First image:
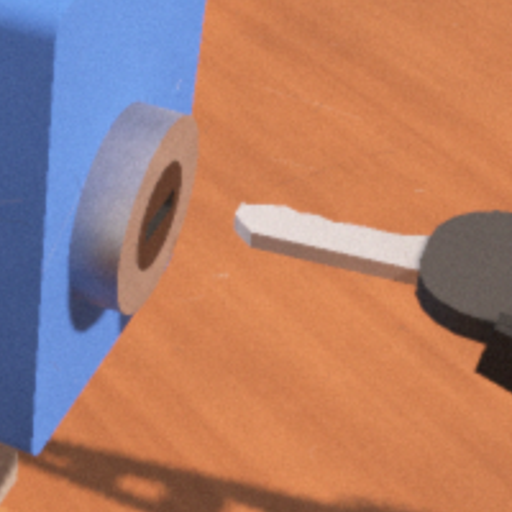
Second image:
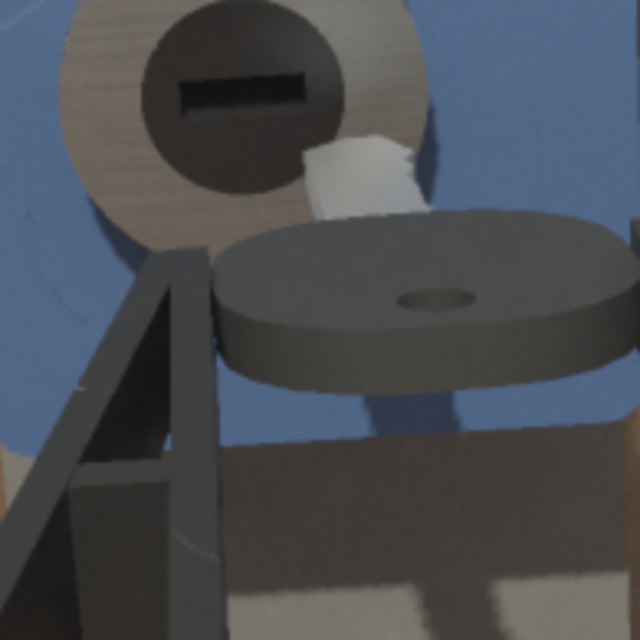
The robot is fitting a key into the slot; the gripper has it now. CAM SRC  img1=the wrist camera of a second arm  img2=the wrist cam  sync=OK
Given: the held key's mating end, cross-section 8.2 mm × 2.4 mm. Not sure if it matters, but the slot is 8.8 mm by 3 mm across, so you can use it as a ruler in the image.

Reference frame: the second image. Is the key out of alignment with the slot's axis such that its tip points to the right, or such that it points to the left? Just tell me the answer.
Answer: Left

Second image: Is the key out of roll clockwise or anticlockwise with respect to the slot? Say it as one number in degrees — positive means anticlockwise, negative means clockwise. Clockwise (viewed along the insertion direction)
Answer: 0

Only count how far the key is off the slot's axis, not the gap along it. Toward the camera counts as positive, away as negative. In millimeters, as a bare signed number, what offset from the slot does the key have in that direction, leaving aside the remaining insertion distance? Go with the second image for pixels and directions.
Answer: -3.2

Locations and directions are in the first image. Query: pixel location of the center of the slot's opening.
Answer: (159, 216)

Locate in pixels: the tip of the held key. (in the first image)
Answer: (237, 216)

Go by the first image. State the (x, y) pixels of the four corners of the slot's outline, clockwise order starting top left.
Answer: (173, 187), (171, 207), (144, 244), (146, 225)

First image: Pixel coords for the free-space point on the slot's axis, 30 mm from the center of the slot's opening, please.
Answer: (404, 289)

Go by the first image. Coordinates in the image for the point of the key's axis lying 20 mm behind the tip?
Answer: (400, 253)

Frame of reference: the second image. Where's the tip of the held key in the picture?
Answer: (363, 154)

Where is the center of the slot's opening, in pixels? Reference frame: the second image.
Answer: (242, 97)

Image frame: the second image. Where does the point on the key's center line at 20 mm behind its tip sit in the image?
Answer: (395, 230)

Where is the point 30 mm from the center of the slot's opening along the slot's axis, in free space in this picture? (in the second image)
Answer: (254, 232)

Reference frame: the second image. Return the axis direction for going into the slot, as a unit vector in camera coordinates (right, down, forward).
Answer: [0.03, -0.26, 0.96]

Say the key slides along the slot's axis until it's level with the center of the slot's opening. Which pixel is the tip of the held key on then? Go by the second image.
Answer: (355, 123)

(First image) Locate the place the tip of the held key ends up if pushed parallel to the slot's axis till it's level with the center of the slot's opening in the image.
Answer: (180, 199)

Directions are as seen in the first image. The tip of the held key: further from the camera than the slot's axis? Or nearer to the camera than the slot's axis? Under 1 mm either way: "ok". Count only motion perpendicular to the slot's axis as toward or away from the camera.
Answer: Further

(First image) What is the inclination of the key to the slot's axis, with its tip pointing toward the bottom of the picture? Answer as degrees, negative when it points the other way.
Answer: 4

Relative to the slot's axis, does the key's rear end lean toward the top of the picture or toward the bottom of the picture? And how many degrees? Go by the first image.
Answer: 4° up
